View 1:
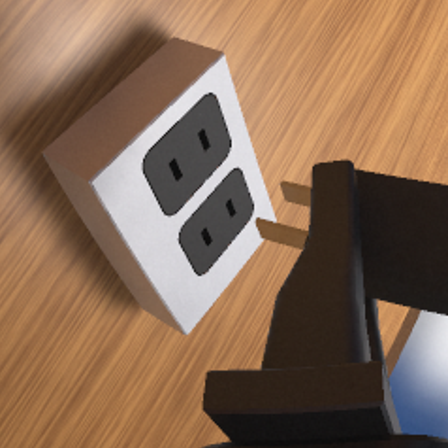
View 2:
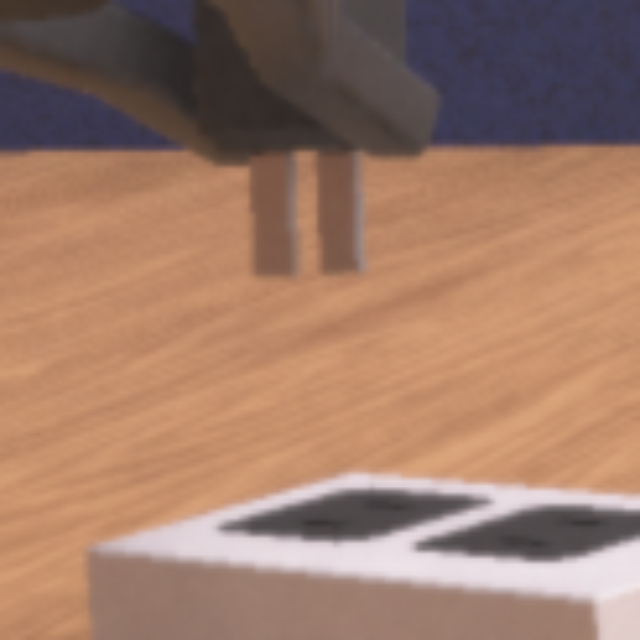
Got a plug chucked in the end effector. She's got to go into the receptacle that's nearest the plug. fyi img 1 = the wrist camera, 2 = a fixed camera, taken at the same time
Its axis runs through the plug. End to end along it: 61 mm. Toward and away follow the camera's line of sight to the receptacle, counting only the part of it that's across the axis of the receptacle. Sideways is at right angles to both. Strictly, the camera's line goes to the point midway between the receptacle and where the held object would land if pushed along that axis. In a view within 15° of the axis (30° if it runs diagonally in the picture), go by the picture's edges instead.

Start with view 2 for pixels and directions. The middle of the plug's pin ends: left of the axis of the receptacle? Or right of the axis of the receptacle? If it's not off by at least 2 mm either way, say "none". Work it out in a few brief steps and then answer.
Tip at (310, 276), receptacle at (354, 514)
Gap along the axis ≈ 31.3 mm
Pushed straight in, it lands at (324, 522)
Its miss has a component of 29.7 px left
Scale that way ≈ 7.9 px/mm
Offset = 29.7 / 7.9 = 3.8 mm
Answer: left
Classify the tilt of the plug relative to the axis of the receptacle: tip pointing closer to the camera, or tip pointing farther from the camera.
closer
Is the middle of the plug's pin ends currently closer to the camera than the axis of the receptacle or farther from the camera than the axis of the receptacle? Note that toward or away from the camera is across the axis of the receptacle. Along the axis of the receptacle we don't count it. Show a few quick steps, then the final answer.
View 2: tip at (310, 276), receptacle at (354, 514)
View 1: tip at (270, 208), receptacle at (190, 155)
Let g be the gap along the axis, d the offset away from view 2's camera, and s the offset to the right in view 2
s ≈ -3.8 mm
In view 2 it looks 30.0 mm out along the axis: 0.98 g + 0.18 d = 30.0
In view 1 it looks 4.6 mm across the axis (down is positive): -0.99 d - 0.14 s = 4.6
Solving: g = 31.4 mm, d = -4.1 mm
Answer: closer
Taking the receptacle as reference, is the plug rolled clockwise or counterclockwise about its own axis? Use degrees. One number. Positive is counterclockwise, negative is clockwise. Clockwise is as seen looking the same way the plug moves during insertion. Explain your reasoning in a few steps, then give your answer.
Across its tip, its midline runs from (291, 276) to (329, 275)
Matched to the receptacle, that would run from (290, 276) to (329, 275)
So it's rolled about 2° clockwise
Answer: -2
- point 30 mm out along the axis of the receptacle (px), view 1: (279, 192)
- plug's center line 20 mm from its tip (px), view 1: (345, 227)
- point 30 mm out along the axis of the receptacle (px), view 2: (340, 280)
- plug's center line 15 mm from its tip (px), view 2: (305, 155)
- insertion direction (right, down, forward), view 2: [0.06, 0.98, 0.18]
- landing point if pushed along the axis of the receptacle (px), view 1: (177, 167)
